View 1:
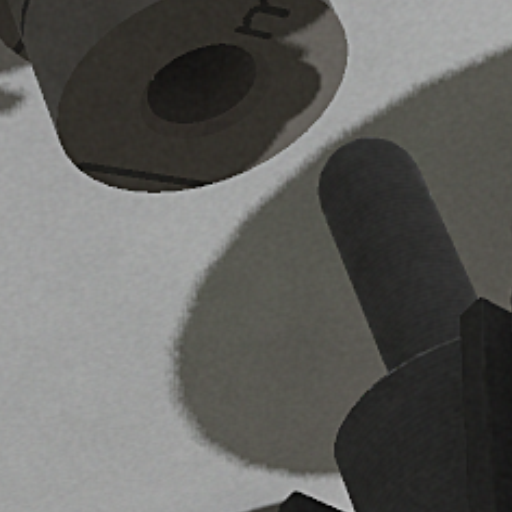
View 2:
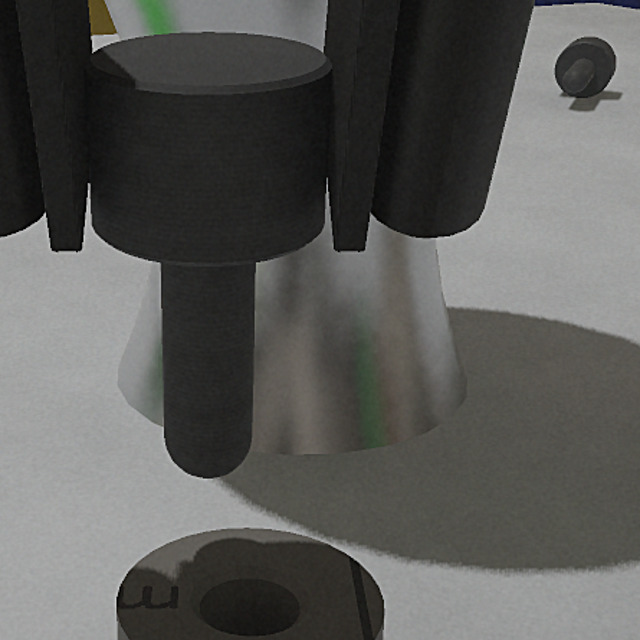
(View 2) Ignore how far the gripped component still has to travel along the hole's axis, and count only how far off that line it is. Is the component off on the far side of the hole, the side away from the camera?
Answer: Yes

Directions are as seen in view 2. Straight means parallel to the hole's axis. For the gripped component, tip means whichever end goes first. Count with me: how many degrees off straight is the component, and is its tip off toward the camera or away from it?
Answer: 3 degrees, away from the camera.

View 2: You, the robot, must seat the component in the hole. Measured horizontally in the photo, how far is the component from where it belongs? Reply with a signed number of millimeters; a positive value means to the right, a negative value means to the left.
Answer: -3.8 mm
